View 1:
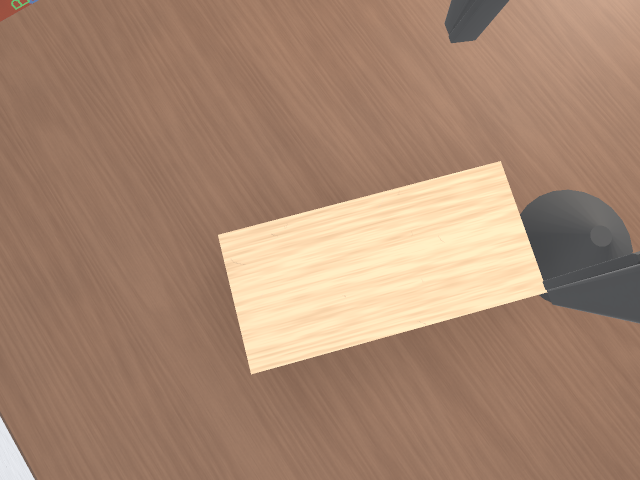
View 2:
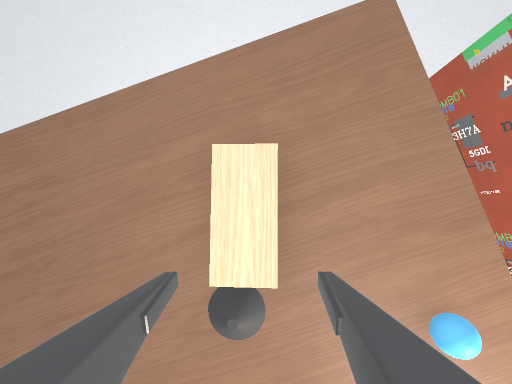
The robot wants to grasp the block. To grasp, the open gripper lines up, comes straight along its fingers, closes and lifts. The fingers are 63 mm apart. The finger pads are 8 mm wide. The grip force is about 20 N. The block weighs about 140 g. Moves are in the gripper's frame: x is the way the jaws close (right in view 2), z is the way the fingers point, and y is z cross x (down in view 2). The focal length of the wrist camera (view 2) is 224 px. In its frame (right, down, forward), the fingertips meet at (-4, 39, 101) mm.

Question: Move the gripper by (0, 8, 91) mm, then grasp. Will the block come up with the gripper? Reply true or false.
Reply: false
